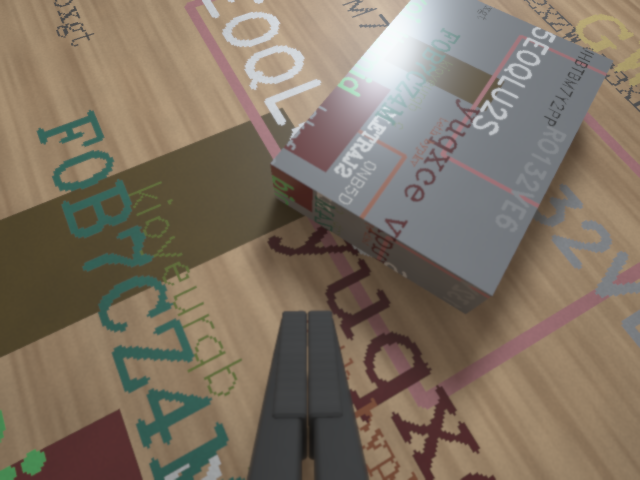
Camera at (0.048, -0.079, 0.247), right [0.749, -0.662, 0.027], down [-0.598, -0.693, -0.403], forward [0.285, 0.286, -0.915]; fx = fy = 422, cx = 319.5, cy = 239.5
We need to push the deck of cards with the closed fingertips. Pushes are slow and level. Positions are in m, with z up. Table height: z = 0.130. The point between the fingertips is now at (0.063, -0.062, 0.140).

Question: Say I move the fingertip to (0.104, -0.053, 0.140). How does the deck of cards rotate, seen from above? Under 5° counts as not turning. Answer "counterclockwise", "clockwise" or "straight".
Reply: straight
